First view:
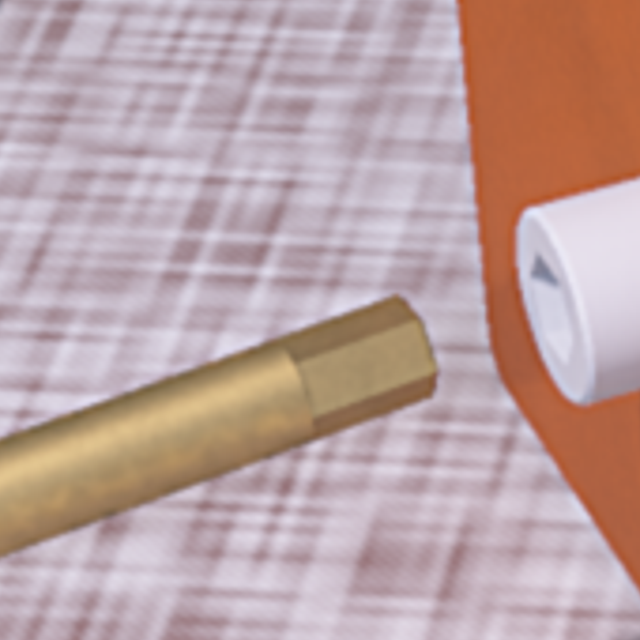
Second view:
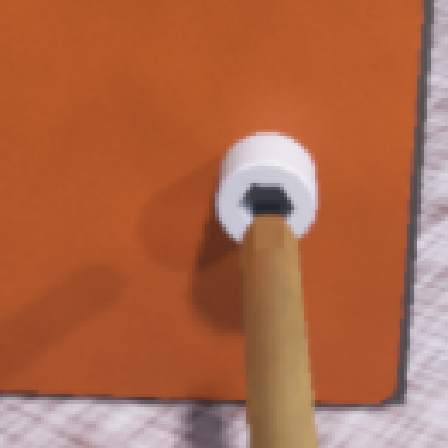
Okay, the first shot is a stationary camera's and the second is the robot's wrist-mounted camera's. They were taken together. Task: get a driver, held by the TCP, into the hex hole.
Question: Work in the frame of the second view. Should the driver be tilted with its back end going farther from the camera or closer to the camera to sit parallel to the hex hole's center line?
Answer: Closer
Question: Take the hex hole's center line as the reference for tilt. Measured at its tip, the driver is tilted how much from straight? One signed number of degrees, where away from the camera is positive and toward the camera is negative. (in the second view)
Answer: -3°
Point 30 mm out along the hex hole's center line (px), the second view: (260, 308)
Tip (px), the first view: (420, 343)
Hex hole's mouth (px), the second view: (265, 207)
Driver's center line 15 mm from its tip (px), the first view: (226, 415)
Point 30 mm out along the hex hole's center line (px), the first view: (154, 420)
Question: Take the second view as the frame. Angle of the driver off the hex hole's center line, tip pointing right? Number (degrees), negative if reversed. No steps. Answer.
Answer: -3
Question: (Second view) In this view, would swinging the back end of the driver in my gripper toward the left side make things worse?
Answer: No
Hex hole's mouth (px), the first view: (551, 308)
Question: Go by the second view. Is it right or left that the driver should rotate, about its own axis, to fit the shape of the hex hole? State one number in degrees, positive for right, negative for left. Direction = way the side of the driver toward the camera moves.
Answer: 3
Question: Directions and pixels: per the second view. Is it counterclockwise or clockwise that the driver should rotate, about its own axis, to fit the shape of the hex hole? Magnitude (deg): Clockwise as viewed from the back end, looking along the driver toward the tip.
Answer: 3° clockwise
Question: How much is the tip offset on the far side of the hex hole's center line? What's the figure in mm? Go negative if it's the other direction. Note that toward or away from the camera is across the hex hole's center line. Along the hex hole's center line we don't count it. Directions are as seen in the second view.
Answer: -1
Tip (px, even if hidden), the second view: (268, 235)
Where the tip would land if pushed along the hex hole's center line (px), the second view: (269, 203)
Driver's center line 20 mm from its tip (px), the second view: (273, 312)
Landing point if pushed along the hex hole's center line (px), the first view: (553, 306)
